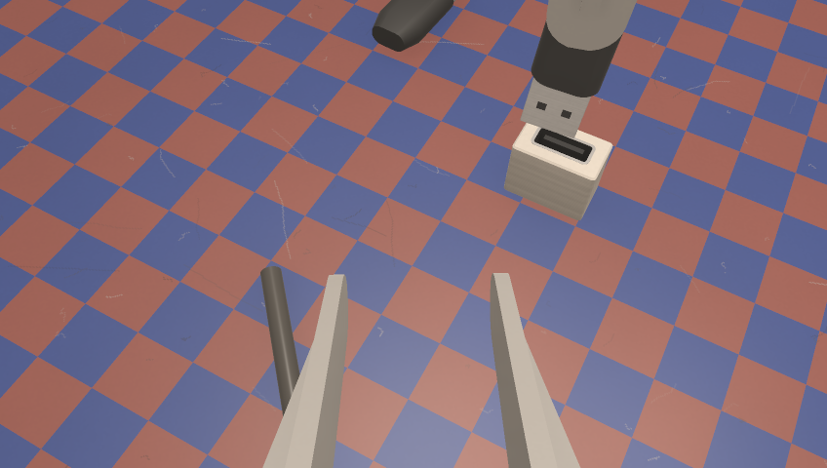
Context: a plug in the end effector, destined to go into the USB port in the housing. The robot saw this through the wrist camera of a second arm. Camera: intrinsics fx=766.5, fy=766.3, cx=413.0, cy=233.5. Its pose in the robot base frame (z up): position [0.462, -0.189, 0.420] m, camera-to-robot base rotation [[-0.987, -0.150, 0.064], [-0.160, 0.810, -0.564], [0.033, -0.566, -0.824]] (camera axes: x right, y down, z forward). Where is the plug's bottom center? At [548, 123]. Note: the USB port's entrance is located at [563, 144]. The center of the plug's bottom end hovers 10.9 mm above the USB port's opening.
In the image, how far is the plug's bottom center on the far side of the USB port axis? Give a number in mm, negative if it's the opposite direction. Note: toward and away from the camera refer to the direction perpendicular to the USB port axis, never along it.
-5.3
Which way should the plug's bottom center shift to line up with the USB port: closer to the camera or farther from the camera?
farther
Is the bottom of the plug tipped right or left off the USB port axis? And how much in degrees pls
left, 4.0 deg
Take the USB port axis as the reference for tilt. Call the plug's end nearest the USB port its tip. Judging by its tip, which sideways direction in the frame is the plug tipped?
Left
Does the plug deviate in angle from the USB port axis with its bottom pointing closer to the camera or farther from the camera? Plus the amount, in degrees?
closer, 5.4 deg
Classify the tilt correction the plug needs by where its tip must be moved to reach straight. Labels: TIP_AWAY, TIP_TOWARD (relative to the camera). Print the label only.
TIP_AWAY
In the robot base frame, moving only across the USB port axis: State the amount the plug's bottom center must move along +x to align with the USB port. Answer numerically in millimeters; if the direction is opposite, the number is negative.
-4.9
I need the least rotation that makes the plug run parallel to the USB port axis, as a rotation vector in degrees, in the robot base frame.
[-5, 5, 0]
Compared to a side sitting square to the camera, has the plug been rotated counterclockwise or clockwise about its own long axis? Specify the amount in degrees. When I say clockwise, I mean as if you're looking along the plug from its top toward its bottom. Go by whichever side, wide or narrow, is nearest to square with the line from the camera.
clockwise, 0.2 deg
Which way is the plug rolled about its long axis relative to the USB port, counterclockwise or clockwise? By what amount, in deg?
counterclockwise, 7.8 deg
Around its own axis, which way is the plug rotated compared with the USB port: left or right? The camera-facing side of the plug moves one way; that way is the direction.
right
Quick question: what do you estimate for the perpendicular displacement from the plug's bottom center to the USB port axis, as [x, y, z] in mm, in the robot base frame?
[-4.9, -4.7, 0.0]
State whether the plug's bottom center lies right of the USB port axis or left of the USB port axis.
left
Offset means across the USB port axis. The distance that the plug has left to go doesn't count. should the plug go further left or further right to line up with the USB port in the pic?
further right
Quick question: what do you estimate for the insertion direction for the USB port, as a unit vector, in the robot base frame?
[0.00, 0.00, -1.00]
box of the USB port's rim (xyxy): [533, 126, 593, 162]
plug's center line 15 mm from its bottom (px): [569, 68]
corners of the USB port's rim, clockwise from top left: [541, 126], [593, 147], [585, 162], [533, 141]
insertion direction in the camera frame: [-0.03, 0.57, 0.82]
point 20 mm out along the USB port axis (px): [581, 80]
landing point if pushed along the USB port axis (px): [540, 157]
